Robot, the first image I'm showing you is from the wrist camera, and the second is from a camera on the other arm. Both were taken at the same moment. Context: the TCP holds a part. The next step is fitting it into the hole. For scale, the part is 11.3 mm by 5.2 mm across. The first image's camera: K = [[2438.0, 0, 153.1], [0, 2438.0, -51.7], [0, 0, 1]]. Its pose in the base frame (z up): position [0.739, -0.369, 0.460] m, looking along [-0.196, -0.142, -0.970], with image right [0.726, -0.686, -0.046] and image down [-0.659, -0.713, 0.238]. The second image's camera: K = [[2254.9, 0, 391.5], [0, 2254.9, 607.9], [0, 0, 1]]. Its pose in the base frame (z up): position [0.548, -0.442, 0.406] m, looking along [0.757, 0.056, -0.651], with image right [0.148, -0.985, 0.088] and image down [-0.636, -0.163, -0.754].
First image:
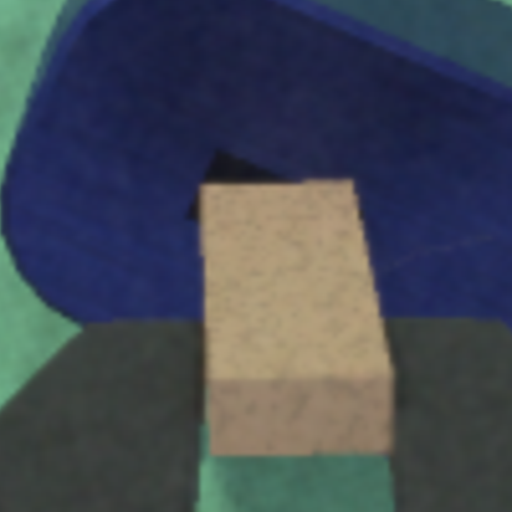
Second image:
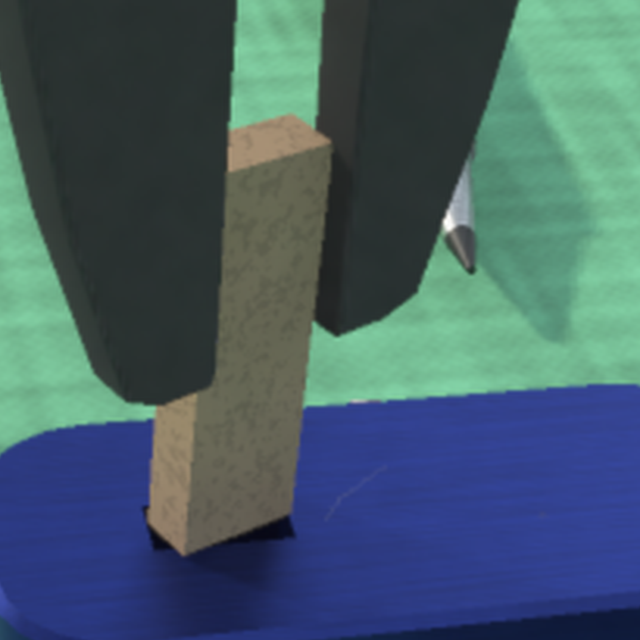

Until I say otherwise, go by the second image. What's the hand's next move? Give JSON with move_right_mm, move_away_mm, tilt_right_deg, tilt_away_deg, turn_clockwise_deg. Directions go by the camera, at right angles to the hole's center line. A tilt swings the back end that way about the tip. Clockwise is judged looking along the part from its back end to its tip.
{"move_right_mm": -0.1, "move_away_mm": -0.2, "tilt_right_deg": -2, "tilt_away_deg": -1, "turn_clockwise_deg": 25}
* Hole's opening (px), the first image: [274, 214]
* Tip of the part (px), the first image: [277, 215]
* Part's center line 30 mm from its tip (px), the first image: [296, 379]
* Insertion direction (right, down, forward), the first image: [0.05, -0.24, 0.97]
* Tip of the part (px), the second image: [220, 517]
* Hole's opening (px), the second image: [218, 522]
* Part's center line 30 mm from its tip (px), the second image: [247, 208]
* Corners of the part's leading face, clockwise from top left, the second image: [148, 522], [255, 481], [291, 512], [184, 555]
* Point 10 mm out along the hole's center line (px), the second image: [223, 427]
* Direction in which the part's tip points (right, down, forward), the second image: [-0.12, 0.77, 0.63]
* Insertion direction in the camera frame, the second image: [-0.09, 0.75, 0.65]
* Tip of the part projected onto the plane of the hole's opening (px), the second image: [220, 521]
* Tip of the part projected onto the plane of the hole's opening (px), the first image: [277, 214]
